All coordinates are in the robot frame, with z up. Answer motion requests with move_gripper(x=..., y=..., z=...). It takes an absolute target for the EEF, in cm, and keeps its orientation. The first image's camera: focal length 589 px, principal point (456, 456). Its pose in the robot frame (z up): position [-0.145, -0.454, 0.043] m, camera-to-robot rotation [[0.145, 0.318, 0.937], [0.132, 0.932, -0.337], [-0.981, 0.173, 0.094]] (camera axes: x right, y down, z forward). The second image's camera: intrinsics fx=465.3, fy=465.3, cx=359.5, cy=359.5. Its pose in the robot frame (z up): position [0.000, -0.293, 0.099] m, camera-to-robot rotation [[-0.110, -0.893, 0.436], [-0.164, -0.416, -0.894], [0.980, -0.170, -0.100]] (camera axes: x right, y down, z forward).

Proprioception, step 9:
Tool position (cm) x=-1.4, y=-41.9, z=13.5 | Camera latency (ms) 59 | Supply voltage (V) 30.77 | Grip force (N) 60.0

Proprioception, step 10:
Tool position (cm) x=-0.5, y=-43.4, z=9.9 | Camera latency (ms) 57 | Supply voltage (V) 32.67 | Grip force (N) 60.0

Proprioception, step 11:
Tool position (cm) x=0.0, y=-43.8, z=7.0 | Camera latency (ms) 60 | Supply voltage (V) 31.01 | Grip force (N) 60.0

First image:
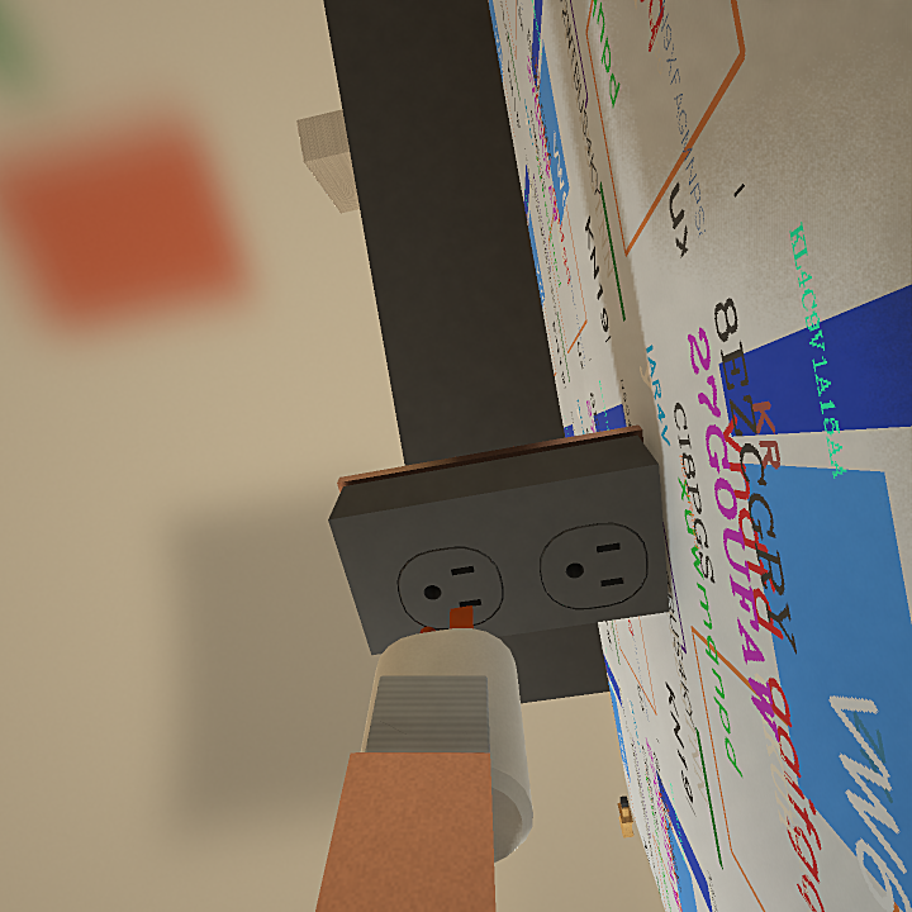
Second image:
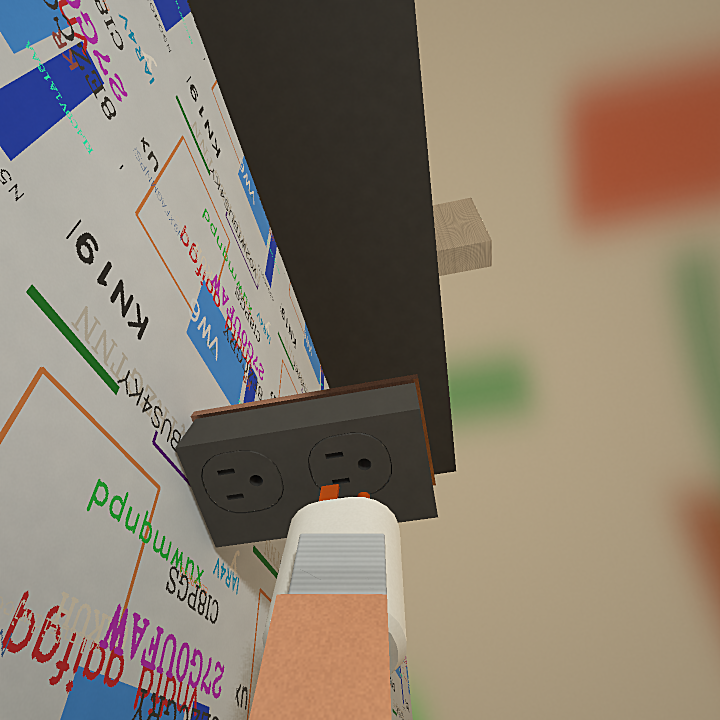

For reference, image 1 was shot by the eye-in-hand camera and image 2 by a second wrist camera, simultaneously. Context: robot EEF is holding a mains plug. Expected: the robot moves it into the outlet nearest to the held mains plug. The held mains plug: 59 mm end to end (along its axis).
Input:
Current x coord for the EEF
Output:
0.0 cm

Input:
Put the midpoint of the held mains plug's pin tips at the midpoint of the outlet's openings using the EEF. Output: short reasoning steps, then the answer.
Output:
Now at x=0.0, y=-43.8, z=7.0
Move by x=1.4, y=-1.3, z=0.0
x: 0.0 + 1.4 = 1.4
y: -43.8 - 1.3 = -45.1
z: 7.0 + 0.0 = 7.0
=> move_gripper(x=1.4, y=-45.1, z=7.0)

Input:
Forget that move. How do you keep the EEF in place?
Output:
move_gripper(x=0.0, y=-43.8, z=7.0)

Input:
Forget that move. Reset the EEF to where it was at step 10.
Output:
move_gripper(x=-0.5, y=-43.4, z=9.9)
